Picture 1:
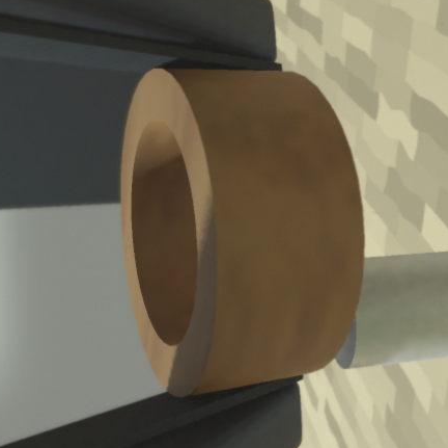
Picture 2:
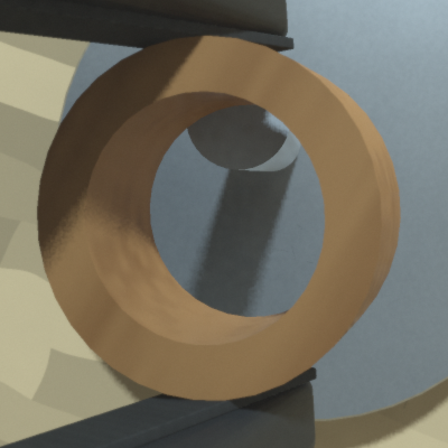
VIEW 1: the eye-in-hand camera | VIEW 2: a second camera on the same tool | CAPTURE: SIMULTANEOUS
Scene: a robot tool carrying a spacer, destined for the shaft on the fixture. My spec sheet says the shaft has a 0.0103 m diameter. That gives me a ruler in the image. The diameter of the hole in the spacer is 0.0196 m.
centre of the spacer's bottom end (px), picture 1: (287, 221)
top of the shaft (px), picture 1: (338, 313)
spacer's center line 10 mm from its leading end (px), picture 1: (185, 230)
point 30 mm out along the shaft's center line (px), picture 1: (0, 346)
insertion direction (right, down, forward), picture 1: [0.97, -0.05, 0.25]
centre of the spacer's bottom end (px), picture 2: (248, 210)
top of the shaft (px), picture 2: (238, 117)
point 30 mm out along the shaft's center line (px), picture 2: (189, 81)
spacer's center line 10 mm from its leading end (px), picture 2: (211, 216)
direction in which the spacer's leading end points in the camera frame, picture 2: [0.22, -0.01, 0.98]
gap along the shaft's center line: 4 mm
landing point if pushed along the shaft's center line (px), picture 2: (252, 208)
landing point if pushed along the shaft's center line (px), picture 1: (331, 218)
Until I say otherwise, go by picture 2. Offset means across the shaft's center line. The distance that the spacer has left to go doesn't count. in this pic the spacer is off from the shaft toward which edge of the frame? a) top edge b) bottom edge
b
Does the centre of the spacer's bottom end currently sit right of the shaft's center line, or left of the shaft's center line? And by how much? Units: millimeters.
right, 1 mm
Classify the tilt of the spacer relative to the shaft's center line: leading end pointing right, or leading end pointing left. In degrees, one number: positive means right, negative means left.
+13
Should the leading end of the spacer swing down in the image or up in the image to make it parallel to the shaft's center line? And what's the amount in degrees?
0 degrees
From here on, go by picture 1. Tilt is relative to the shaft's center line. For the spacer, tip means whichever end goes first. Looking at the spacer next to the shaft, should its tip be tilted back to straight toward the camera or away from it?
Its tip should be tilted back toward the camera.
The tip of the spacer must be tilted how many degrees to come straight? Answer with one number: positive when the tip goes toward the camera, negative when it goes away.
+12°
